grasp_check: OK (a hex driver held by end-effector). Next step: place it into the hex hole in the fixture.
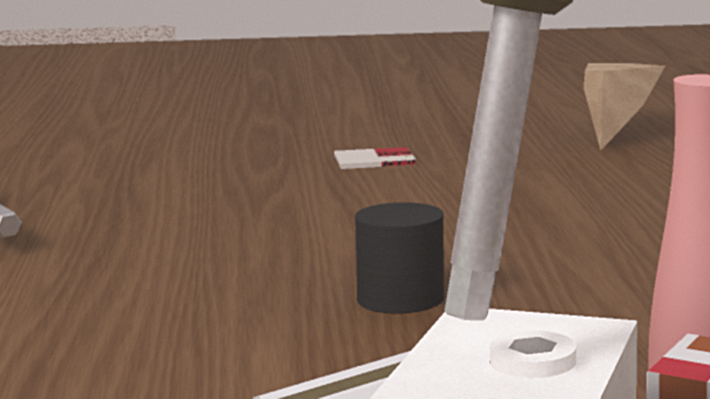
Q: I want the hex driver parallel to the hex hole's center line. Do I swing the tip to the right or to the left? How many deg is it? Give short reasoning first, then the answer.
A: Tip at [466, 315]
50 mm back along its center line: [508, 64]
If it were straight, that would be at [463, 63]
The difference has a component of 45.0 px to the right
At about 5.23 px/mm, that's 45.0 / 5.23 = 8.6 mm
Its tail end leans asin(8.6 / 50) = 10° that way, so its tip points to the left
Final answer: right, 10°
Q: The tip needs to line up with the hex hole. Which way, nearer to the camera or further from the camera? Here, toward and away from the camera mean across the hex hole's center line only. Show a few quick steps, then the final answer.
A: Tip at [466, 315], hex hole at [532, 345]
Gap along the axis ≈ 8.9 mm
Pushed straight in, it lands at [466, 358]
Its miss has a component of 12.7 px nearer to the camera
Scale that way ≈ 1.86 px/mm
Offset = 12.7 / 1.86 = 6.8 mm
Final answer: further
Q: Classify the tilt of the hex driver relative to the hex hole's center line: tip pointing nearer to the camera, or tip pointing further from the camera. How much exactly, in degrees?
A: nearer, 6°
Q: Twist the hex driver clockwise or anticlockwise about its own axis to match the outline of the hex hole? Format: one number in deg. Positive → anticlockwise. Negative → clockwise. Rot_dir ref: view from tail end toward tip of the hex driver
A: -9
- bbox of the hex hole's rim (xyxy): [509, 336, 556, 354]
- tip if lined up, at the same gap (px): [532, 303]
